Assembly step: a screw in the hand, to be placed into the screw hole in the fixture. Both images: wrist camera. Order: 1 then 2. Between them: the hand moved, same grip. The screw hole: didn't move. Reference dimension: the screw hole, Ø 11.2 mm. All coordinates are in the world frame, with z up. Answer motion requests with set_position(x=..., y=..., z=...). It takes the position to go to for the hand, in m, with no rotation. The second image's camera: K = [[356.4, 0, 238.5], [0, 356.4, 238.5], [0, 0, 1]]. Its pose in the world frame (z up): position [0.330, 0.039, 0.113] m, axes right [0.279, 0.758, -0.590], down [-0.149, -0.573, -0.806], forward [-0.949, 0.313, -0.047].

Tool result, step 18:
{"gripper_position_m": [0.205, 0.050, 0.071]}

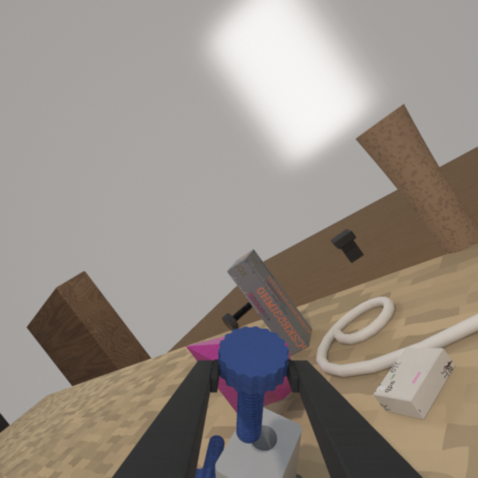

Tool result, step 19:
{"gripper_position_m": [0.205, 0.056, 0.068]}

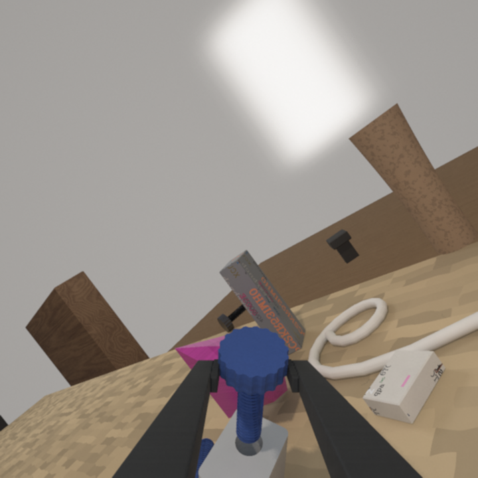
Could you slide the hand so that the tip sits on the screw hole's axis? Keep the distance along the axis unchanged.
set_position(x=0.205, y=0.057, z=0.068)
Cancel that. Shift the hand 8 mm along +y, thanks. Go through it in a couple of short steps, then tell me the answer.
Now at [0.205, 0.056, 0.068]
Move by [0.000, 0.008, 0.000]
x: 0.205 + 0.000 = 0.205
y: 0.056 + 0.008 = 0.064
z: 0.068 + 0.000 = 0.068
So: set_position(x=0.205, y=0.064, z=0.068)
